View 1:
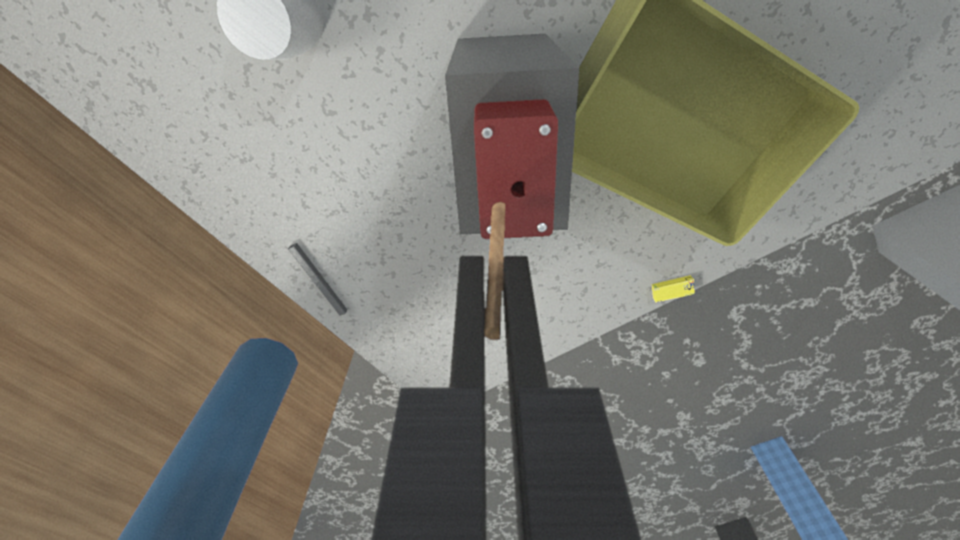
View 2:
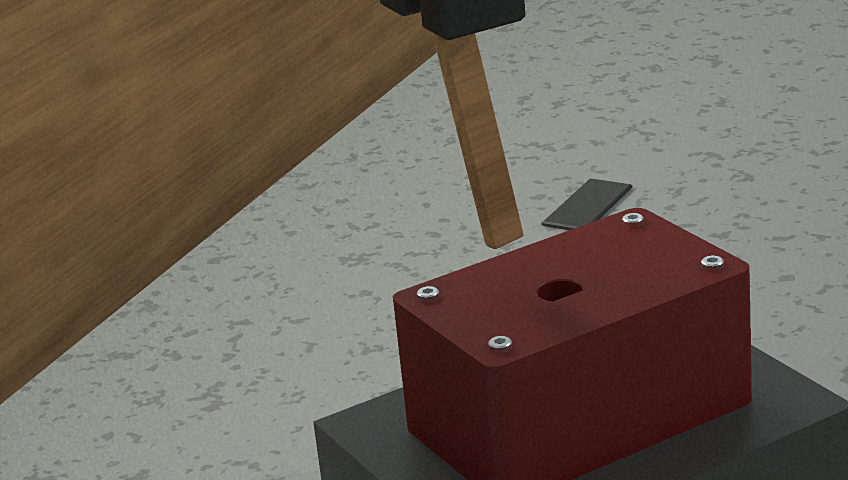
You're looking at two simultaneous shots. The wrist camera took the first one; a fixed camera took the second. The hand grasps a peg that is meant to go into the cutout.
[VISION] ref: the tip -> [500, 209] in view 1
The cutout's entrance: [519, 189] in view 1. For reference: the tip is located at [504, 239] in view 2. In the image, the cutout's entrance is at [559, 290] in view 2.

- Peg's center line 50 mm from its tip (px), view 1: [496, 286]
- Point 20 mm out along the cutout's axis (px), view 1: [523, 209]
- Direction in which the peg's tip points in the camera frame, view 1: [0.06, -0.68, 0.73]
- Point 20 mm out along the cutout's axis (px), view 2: [553, 189]
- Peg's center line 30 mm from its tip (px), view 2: [467, 90]
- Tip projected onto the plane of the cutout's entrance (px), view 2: [508, 280]
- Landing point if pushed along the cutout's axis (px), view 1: [499, 201]
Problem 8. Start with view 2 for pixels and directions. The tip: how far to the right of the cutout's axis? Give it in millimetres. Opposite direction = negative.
-9.3
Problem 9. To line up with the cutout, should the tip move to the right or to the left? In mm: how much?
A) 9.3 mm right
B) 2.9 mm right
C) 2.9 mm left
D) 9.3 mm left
A
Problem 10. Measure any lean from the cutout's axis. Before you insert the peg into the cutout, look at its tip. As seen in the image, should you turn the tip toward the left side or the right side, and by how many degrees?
The left side, 8 degrees
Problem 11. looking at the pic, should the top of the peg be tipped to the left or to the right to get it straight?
right
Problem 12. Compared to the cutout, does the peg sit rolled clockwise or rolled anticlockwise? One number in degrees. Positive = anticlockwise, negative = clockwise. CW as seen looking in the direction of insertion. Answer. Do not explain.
-3
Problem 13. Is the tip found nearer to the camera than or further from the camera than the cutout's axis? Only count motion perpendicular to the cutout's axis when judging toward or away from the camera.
Further
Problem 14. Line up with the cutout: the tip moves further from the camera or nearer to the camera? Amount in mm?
Nearer, 5.1 mm
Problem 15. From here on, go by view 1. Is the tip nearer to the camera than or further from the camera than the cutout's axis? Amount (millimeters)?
Further, 4.3 mm
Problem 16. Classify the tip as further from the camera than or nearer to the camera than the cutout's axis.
Further
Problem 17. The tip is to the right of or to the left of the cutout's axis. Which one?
Left
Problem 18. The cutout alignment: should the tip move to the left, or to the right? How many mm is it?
Right, 9.7 mm
